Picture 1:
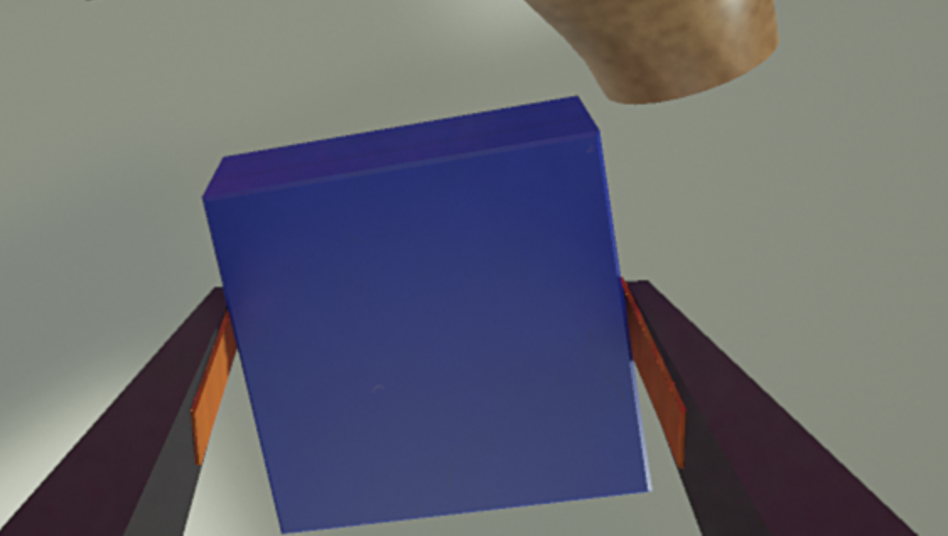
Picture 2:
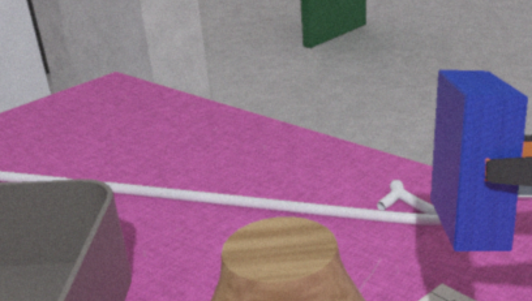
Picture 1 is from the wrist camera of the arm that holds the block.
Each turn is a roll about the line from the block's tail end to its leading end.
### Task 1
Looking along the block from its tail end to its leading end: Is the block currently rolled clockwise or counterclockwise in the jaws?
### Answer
Counterclockwise
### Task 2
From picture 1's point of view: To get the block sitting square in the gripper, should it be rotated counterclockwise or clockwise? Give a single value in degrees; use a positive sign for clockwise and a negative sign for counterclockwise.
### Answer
8
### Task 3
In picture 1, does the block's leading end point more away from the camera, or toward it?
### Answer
Away
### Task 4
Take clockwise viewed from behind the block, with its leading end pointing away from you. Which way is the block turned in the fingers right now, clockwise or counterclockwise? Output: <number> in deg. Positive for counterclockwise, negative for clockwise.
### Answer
8
